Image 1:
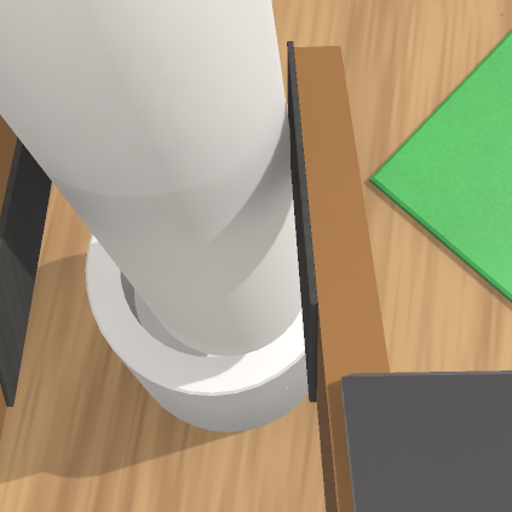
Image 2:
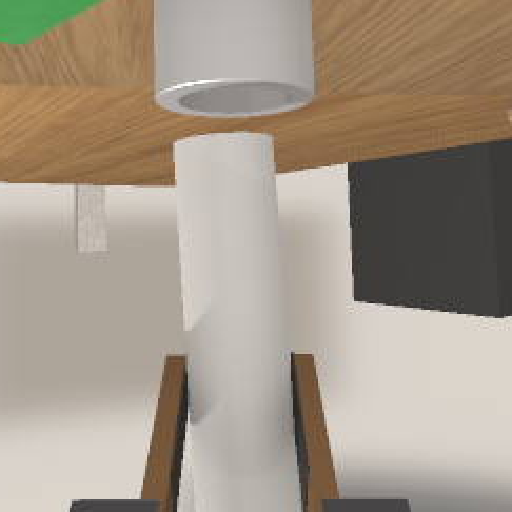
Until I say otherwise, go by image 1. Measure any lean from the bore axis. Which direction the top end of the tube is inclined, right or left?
It is inclined to the left.
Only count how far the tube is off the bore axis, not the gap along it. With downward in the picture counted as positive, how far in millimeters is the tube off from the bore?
+4.0 mm
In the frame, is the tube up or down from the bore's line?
It's down from the line in the frame.
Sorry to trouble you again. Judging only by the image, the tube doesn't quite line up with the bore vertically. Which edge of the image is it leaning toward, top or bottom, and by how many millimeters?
Bottom, 4.0 mm
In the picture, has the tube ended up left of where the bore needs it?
No
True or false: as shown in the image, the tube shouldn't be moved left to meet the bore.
False
